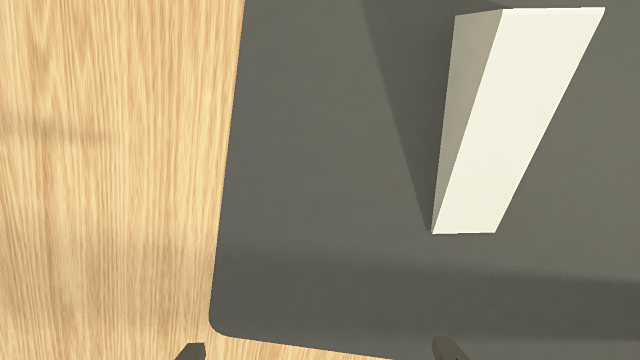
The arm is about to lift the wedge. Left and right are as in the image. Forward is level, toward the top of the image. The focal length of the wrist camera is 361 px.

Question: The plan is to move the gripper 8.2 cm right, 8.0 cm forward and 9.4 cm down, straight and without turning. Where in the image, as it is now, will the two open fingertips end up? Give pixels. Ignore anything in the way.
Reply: (443, 16) and (580, 14)

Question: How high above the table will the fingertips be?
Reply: 2.4 cm

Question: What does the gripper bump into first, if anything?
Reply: The wedge

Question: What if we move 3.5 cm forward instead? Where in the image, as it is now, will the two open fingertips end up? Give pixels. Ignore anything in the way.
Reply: (186, 226) and (450, 220)
